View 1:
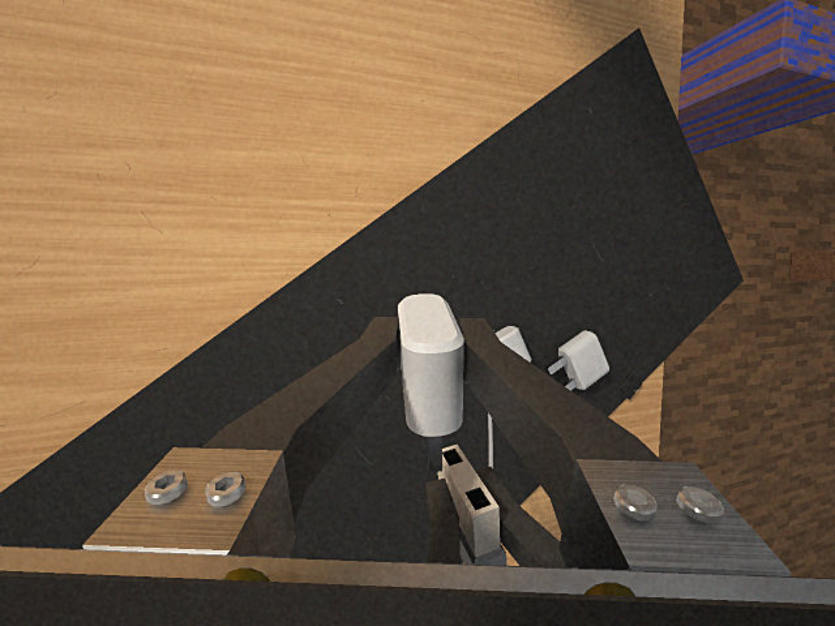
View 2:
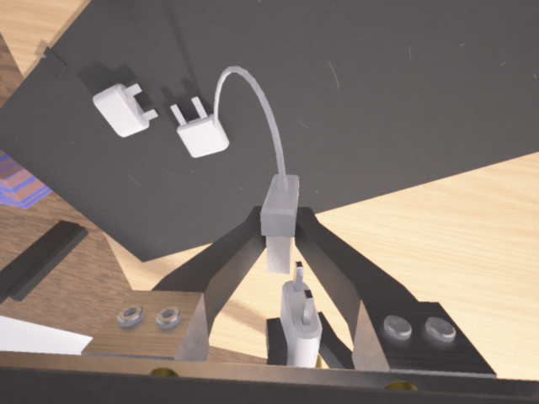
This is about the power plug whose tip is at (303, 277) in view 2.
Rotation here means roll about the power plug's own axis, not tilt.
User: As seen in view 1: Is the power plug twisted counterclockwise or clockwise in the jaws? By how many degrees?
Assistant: 7 degrees counterclockwise
